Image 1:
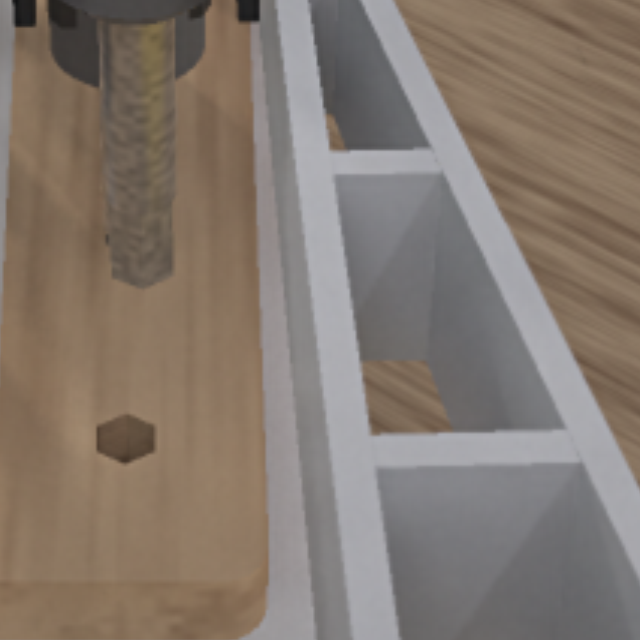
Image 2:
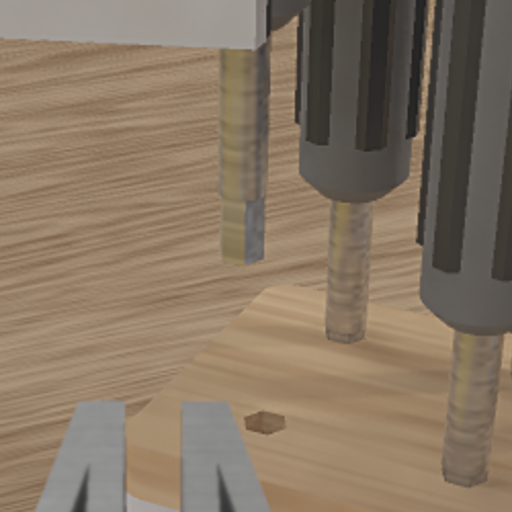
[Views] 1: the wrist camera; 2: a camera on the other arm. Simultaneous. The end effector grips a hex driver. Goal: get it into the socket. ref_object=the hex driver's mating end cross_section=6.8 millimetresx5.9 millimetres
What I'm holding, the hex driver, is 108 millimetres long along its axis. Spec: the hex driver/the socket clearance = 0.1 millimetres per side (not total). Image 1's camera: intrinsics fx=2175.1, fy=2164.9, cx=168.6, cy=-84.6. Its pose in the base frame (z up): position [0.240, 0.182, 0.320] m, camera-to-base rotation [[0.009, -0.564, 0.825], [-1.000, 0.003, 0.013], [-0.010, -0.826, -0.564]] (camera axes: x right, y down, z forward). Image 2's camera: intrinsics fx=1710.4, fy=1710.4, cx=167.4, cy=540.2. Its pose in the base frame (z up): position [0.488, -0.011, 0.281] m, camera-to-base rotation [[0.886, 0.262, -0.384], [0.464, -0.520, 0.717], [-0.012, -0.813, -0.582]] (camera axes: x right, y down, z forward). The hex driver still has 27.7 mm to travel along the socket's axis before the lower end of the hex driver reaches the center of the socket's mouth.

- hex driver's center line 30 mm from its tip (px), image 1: (136, 20)
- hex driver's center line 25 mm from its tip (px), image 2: (244, 85)
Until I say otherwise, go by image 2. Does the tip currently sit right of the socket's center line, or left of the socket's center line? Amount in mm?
left, 4 mm
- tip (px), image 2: (241, 257)
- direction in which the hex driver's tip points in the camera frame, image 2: [0.01, 0.81, 0.58]
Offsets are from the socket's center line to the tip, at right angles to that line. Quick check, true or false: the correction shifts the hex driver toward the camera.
False
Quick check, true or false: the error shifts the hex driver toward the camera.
True
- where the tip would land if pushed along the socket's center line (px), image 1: (146, 462)
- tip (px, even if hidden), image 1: (142, 267)
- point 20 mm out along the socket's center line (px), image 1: (121, 301)
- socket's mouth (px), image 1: (125, 438)
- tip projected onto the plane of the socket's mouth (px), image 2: (239, 424)
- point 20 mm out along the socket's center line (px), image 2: (268, 303)
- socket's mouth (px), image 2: (265, 422)
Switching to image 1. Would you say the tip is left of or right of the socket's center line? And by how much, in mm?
right, 2 mm
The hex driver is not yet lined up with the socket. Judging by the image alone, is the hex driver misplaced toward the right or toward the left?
Toward the right
